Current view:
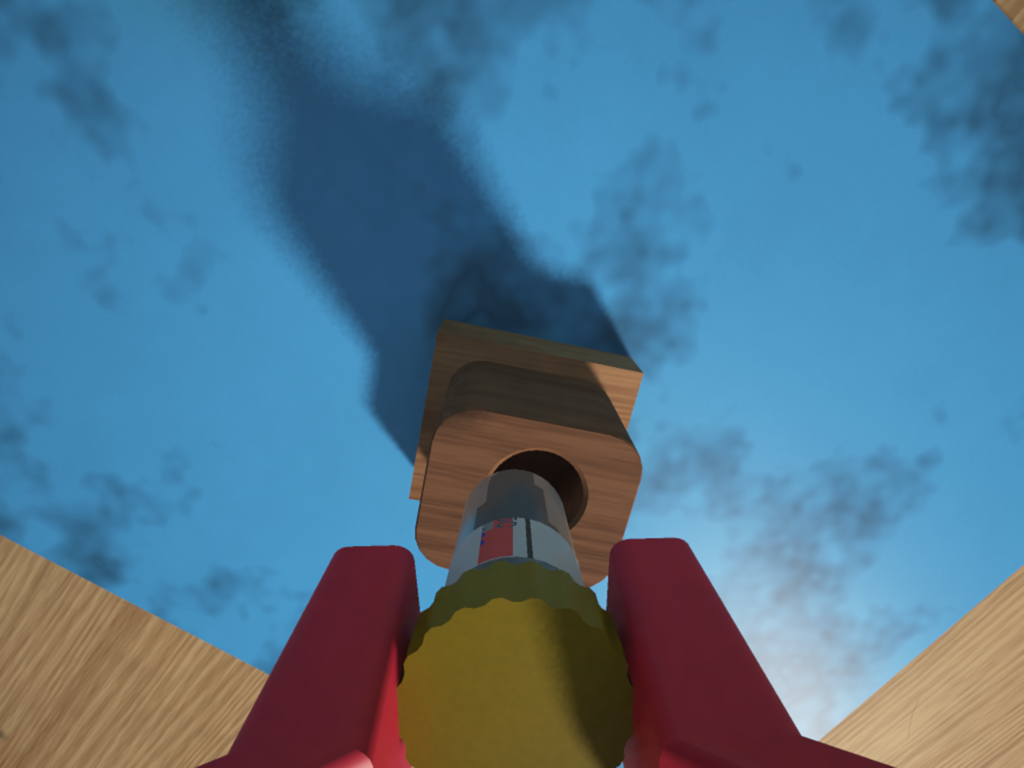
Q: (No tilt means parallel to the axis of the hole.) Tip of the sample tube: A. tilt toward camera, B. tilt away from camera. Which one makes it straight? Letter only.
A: A

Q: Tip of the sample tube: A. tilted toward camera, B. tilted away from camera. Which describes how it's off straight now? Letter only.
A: B

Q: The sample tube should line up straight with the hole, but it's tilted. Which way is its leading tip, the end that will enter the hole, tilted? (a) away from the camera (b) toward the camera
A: a

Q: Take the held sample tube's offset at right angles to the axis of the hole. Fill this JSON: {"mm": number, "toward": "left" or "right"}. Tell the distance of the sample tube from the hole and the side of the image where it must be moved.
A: {"mm": 4.1, "toward": "right"}

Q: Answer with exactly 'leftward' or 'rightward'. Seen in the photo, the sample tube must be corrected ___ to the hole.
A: rightward

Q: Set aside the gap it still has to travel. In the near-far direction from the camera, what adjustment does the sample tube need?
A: Move it farther from the camera.

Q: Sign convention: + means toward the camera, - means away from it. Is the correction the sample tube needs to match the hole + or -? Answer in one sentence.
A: The correction is -.

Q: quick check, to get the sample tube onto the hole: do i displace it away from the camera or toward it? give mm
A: away from the camera, 3.3 mm
